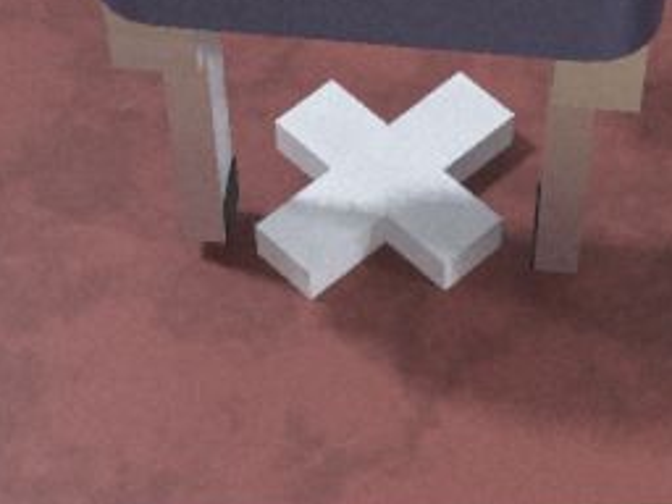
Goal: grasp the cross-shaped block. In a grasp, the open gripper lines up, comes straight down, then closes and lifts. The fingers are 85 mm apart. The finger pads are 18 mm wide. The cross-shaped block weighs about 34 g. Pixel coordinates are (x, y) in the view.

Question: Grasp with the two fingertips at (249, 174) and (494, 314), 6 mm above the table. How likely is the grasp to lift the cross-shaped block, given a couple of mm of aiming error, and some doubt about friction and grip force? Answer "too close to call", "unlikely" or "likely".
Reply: likely
